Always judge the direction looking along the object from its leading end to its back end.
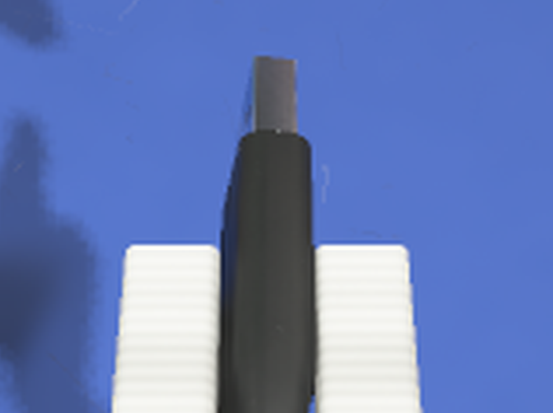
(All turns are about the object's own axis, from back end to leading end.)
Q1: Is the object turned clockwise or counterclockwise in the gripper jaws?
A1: counterclockwise
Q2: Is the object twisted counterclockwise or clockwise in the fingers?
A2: counterclockwise
